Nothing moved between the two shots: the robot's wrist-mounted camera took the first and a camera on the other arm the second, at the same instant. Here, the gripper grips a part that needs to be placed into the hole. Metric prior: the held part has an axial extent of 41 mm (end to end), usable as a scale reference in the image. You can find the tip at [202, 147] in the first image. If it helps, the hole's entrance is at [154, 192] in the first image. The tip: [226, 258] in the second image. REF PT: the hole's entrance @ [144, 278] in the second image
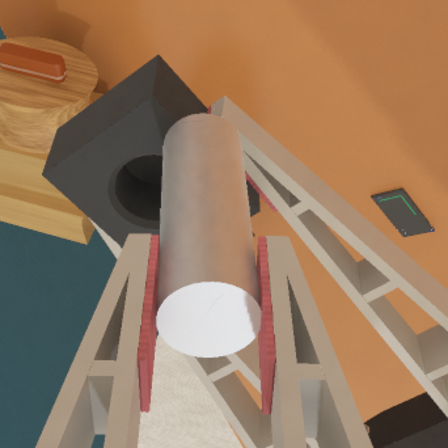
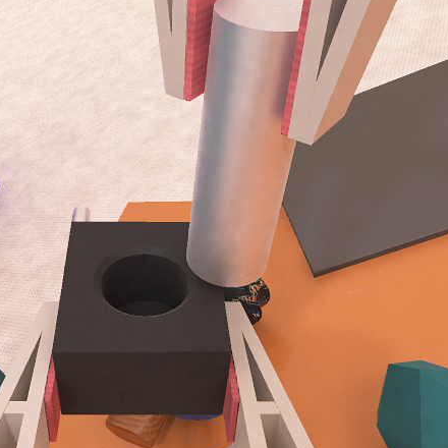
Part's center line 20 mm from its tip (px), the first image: [205, 219]
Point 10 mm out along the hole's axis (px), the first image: [150, 226]
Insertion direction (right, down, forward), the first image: [0.01, -0.58, 0.82]
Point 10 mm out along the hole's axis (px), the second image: [145, 231]
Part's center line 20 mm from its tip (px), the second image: [243, 157]
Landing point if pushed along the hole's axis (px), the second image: [225, 266]
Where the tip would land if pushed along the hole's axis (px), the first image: [202, 142]
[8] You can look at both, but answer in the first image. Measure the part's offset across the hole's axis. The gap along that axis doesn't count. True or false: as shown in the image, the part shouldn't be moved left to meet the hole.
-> False
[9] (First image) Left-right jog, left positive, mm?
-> 8 mm
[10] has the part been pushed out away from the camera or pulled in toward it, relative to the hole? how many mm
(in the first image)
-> pulled in toward the camera, 12 mm
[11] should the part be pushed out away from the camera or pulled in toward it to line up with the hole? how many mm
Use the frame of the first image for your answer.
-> pushed out away from the camera, 12 mm
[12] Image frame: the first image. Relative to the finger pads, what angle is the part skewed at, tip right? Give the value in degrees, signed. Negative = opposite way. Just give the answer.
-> -2
